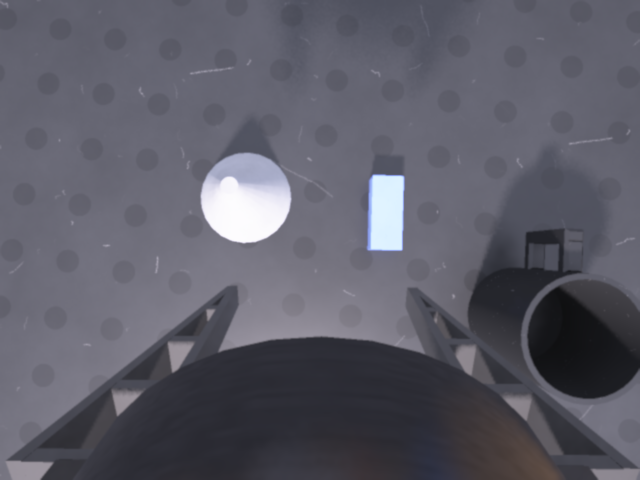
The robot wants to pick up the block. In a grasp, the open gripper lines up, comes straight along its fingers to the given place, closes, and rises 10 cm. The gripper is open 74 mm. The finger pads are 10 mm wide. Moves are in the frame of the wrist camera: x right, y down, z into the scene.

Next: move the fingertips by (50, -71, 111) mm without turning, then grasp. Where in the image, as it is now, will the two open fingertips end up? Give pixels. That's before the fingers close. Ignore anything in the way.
(338, 178) and (436, 178)

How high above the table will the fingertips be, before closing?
23 mm

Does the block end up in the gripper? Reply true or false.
false

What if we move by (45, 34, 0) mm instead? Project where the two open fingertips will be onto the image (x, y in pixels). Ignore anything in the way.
(339, 372) and (508, 374)

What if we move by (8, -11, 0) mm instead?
(255, 271) and (423, 272)
